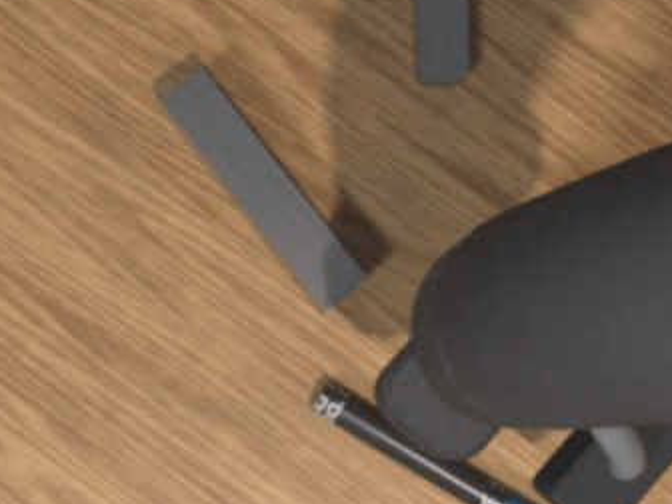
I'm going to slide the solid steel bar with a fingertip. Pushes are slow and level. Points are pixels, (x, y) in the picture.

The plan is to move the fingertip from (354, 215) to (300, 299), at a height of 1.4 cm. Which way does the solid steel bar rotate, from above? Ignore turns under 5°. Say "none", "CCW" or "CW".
CW
